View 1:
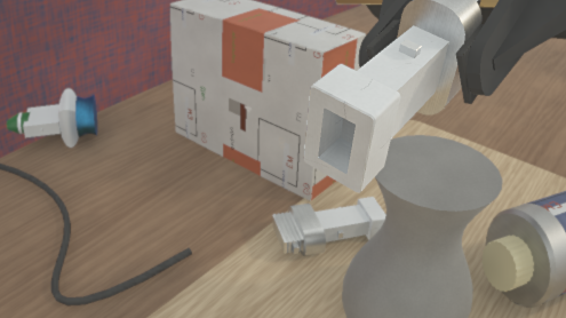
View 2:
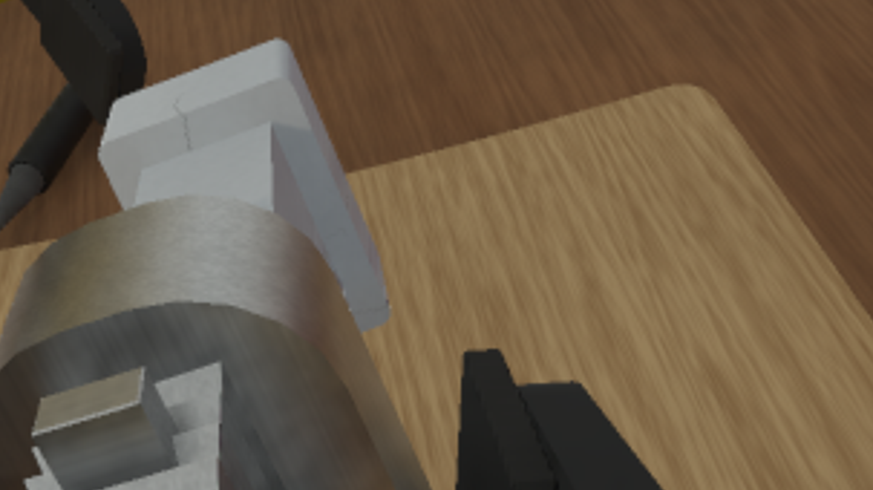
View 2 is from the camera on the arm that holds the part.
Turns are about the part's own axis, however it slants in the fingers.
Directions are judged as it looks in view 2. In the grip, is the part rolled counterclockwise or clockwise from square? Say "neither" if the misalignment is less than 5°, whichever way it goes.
Counterclockwise

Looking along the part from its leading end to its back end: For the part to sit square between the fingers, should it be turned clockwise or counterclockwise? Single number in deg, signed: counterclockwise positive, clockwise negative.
22

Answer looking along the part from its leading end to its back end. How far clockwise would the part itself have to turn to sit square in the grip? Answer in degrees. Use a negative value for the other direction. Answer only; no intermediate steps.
-22

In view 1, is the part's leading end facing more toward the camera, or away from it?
Toward
